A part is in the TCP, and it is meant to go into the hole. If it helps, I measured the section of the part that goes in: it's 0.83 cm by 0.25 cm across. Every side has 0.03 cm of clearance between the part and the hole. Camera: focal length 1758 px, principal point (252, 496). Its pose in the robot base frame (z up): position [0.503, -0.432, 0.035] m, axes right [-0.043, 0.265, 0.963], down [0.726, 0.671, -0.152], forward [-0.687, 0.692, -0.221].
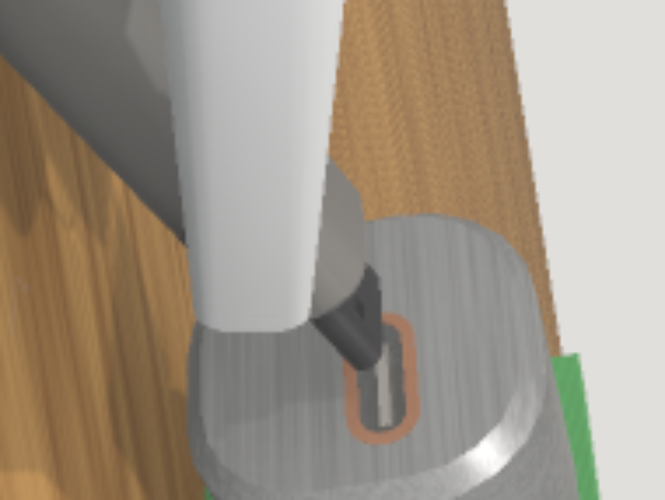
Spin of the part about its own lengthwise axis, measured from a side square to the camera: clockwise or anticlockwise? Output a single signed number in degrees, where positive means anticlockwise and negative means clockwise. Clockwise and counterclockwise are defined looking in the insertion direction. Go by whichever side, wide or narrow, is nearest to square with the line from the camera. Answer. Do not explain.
-28

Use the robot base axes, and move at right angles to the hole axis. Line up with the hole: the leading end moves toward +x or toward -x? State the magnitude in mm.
3 mm +x

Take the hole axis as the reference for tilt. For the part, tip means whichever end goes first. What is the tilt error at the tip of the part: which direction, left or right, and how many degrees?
Right, 16°

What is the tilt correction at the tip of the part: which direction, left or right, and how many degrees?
Left, 16°

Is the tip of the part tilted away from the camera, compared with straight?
No

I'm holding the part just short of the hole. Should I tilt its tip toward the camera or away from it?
Away from the camera.

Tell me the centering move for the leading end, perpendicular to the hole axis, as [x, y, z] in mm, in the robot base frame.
[2.7, 0.5, 0.3]

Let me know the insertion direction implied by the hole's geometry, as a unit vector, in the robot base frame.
[-0.19, 0.98, 0.00]

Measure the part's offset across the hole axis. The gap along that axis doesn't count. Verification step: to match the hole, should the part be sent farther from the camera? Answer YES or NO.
NO

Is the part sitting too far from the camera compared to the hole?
Yes

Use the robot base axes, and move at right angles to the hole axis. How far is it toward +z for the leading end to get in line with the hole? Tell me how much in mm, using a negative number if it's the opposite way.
0
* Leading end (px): (367, 322)
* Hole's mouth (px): (380, 377)
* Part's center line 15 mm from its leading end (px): (242, 181)
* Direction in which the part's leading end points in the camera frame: [0.54, 0.49, 0.68]
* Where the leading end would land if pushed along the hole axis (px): (374, 344)
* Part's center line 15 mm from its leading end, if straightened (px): (311, 168)
